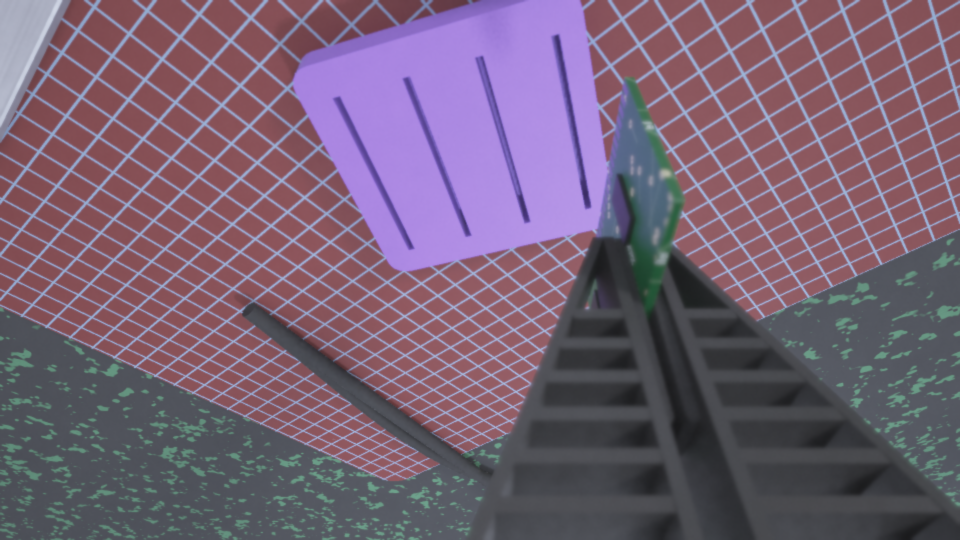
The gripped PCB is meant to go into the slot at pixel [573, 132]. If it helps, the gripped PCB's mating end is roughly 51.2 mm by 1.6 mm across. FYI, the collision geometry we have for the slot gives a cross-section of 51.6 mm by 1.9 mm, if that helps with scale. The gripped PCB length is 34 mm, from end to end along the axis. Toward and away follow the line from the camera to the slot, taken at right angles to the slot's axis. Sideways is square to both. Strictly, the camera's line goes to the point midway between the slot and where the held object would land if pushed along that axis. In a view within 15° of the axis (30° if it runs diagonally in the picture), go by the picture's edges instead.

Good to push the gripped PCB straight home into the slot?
No. Twist the gripped PCB 15.7° counterclockwise, as seen from its back end. Shift the gripped PCB 3 mm left and 8 mm away from the camera. Then push it straight in.
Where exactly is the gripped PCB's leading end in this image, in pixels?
(606,200)
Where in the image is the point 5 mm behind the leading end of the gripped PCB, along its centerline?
(610,216)
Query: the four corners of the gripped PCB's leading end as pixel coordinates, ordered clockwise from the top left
(623,79), (633,79), (593,289), (586,289)
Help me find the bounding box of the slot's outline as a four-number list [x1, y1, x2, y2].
[551, 34, 591, 208]
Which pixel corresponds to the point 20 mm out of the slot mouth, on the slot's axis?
(586,179)
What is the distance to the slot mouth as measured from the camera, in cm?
15.4 cm
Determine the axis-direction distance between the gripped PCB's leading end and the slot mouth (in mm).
38
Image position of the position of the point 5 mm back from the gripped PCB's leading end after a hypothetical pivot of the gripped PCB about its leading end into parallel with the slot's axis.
(610,216)
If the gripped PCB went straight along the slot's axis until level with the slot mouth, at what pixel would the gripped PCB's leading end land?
(577,103)
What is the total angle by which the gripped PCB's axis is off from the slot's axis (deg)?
1.9
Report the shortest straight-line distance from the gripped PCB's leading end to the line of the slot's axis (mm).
8
